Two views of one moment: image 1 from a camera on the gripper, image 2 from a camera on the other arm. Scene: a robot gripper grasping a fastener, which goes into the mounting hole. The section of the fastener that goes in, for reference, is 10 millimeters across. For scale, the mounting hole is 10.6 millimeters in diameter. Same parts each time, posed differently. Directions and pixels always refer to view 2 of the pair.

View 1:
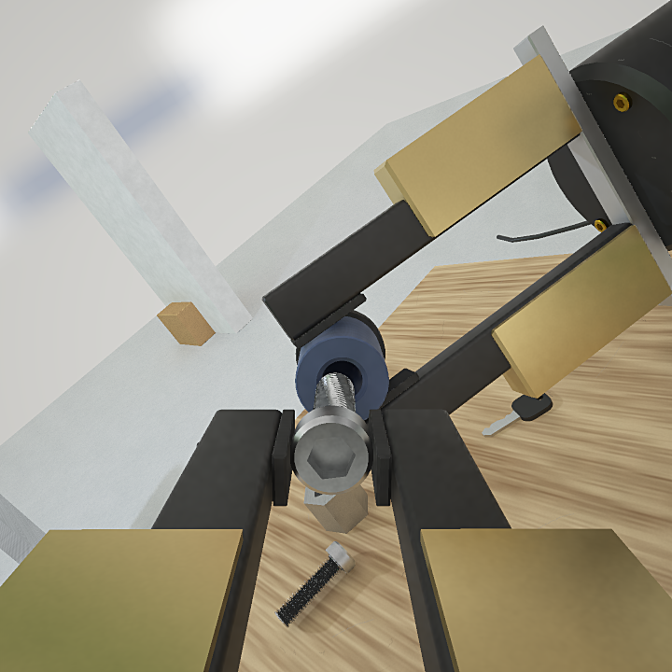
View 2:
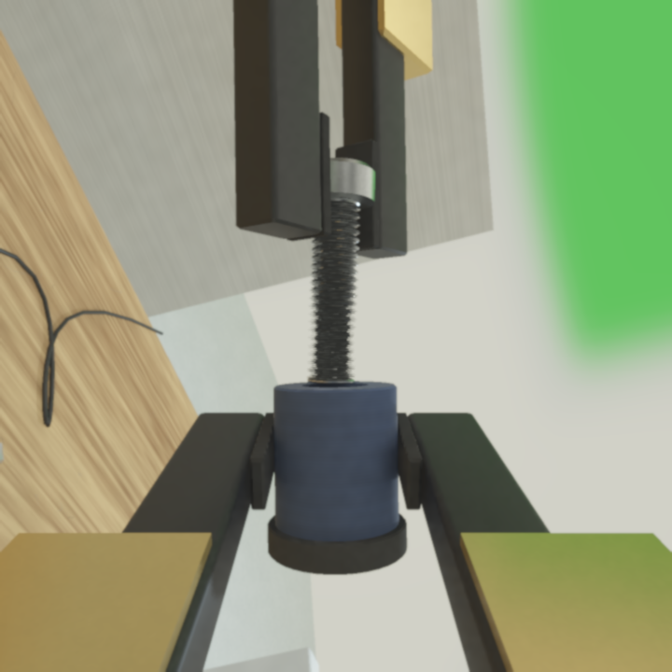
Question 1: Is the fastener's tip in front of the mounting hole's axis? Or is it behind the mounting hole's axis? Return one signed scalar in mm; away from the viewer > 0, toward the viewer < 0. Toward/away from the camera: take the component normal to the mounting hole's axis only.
3
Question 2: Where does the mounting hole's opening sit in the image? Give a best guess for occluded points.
[335, 384]

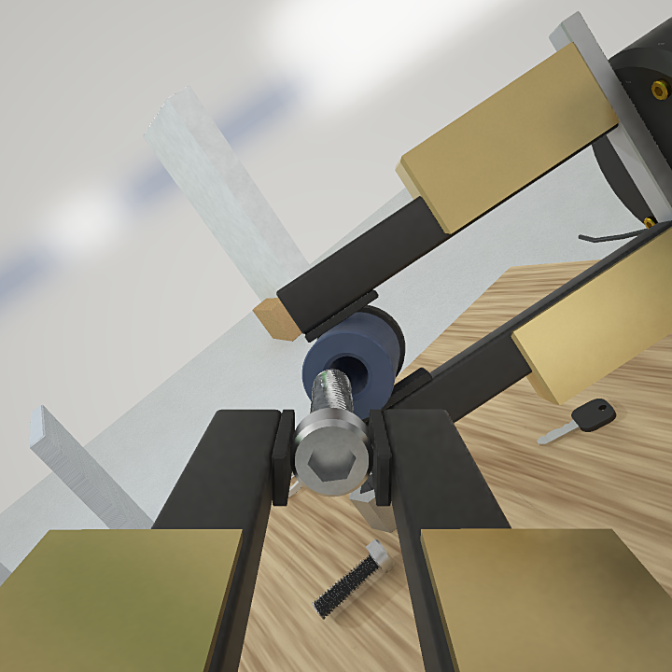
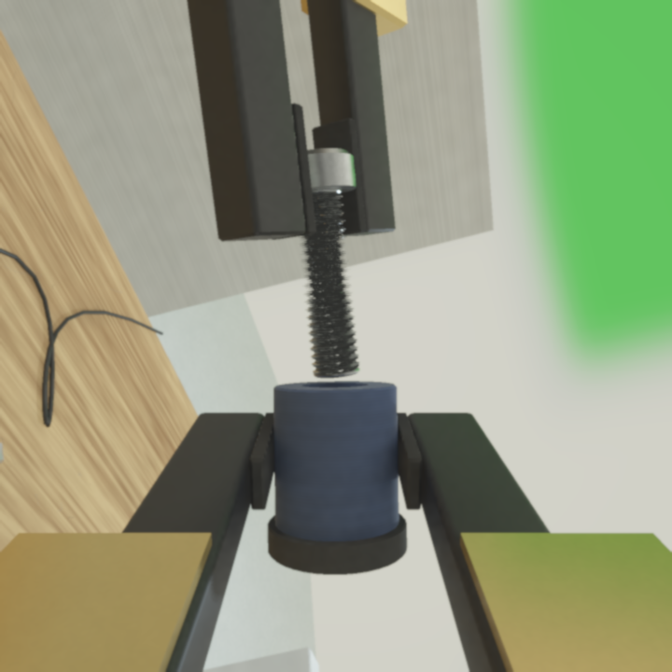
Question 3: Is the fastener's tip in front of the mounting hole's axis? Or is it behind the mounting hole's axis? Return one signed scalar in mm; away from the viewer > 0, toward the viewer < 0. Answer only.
4
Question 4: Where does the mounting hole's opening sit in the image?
[335, 384]

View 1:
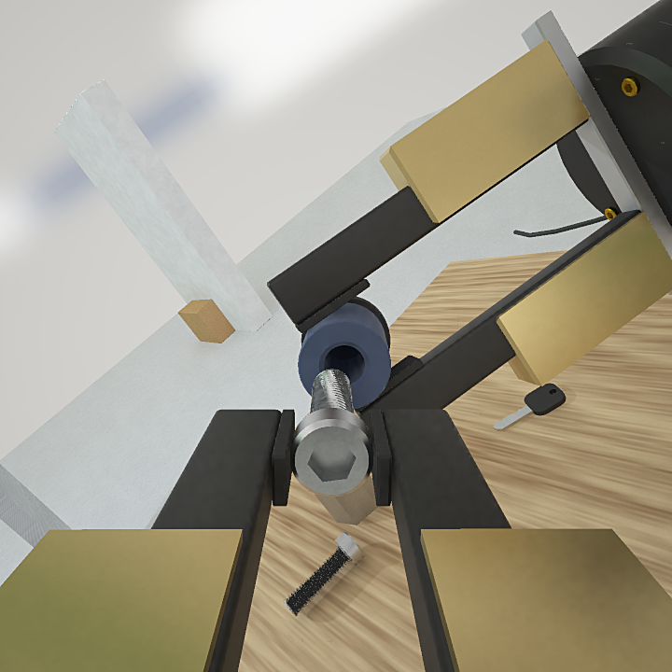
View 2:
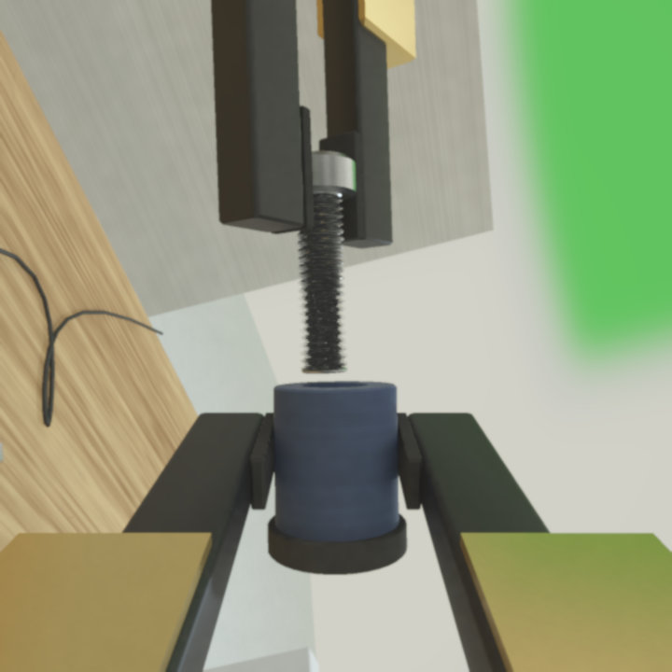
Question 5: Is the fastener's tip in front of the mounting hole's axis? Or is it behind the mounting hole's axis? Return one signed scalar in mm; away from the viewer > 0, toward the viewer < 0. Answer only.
5
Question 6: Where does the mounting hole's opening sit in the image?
[335, 384]

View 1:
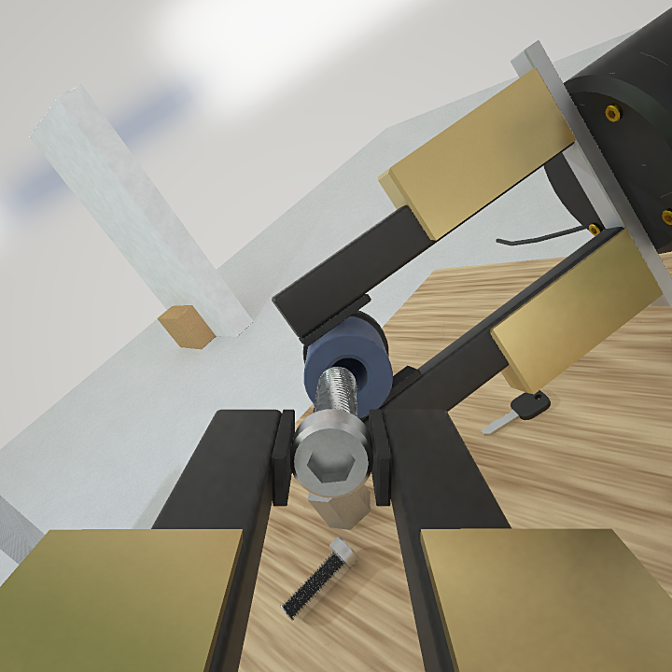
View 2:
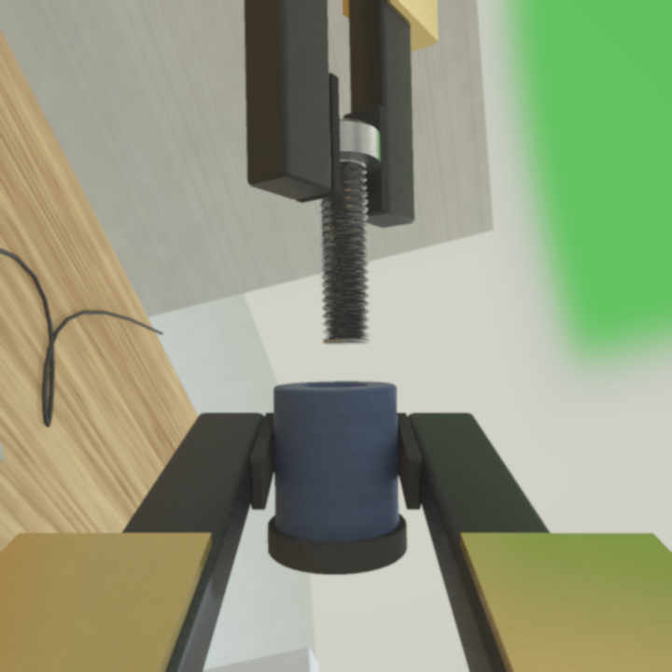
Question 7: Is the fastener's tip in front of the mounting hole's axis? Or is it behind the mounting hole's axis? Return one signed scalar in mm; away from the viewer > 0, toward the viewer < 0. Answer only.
2
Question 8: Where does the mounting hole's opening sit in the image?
[335, 384]

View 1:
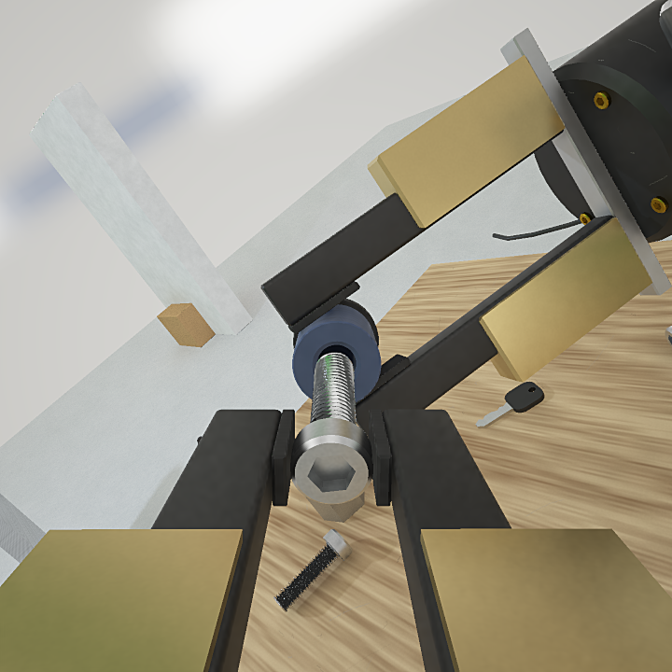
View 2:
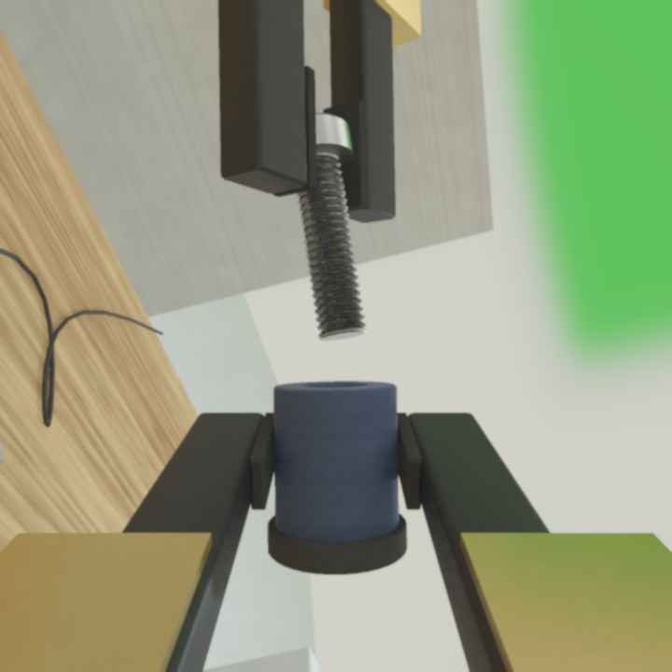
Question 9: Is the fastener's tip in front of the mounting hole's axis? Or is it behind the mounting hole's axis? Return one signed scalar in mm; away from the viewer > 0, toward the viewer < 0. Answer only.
0
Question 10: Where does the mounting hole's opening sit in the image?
[335, 384]
